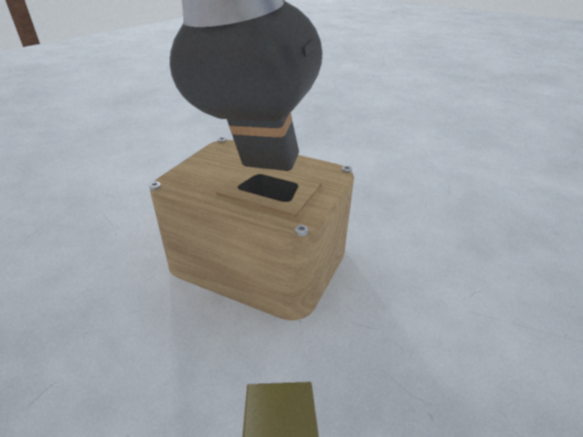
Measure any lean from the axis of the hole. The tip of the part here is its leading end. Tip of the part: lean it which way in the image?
Left

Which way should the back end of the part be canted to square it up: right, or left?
It should be canted right.

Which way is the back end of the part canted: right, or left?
It's canted left.

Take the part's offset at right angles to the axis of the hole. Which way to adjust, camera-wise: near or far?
Far.

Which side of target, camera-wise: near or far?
Near.

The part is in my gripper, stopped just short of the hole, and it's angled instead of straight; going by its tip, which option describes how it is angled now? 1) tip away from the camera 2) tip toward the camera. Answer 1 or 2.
1

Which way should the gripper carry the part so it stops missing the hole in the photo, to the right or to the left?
It should carry it to the left.

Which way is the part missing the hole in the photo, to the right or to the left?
It's missing it to the right.

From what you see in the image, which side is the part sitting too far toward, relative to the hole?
The right
